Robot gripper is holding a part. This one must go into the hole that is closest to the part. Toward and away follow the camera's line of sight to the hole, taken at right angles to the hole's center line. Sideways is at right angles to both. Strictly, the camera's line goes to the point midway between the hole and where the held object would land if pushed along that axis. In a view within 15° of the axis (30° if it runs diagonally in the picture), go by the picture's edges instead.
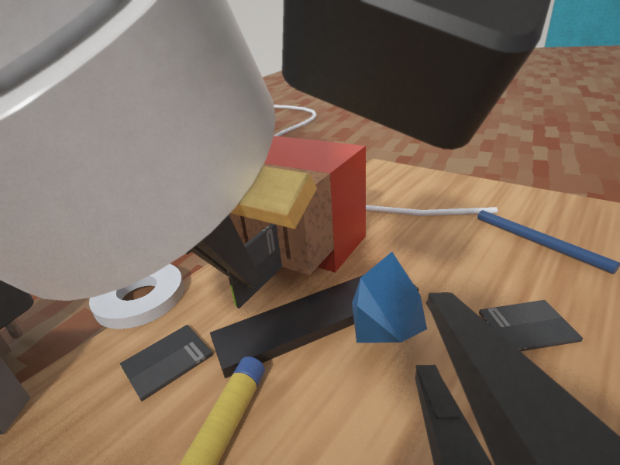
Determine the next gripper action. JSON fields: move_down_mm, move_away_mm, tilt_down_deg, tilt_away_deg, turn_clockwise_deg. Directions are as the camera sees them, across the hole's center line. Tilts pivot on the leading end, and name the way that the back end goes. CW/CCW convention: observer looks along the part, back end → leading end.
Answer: {"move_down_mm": 0.0, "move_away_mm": 0.0, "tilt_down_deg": 0, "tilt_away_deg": 0, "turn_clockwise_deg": 0}

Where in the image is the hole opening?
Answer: [286, 238]

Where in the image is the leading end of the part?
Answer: [277, 245]

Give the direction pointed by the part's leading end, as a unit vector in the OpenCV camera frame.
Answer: [0.51, -0.48, 0.71]

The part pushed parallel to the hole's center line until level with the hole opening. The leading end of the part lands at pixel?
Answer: [286, 238]
